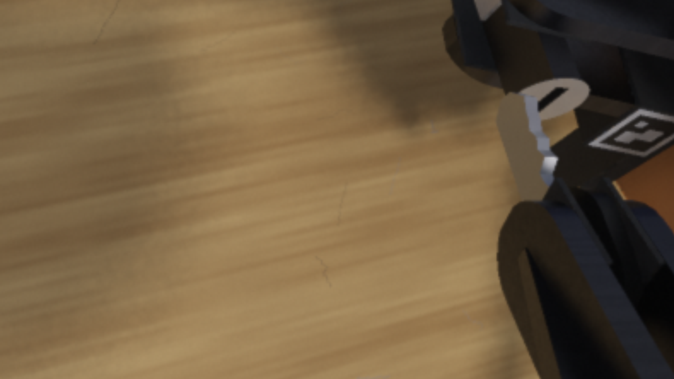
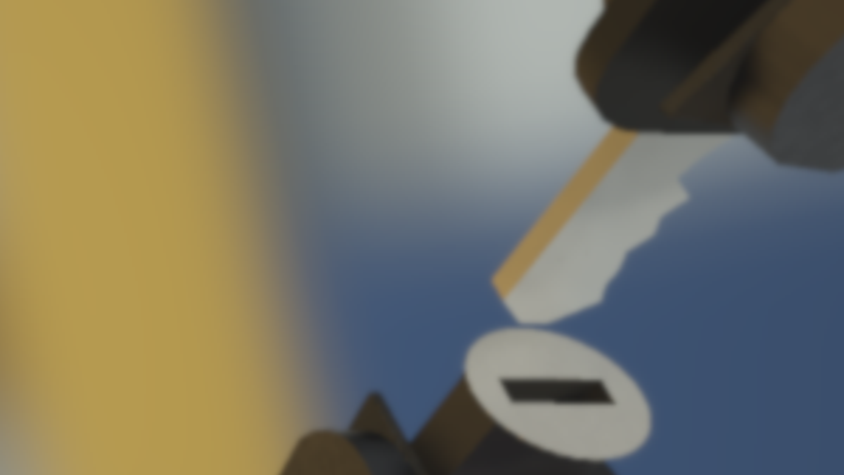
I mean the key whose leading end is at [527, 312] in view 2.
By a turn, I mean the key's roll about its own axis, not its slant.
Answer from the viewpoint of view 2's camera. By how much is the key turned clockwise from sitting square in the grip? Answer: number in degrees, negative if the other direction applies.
11
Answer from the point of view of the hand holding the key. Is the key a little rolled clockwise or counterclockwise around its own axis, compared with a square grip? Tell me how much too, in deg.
clockwise, 11°
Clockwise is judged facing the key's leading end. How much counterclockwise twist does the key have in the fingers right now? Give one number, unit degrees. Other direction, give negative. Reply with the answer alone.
11
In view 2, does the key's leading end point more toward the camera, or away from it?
away
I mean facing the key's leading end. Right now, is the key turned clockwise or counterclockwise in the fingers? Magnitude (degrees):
counterclockwise, 11°
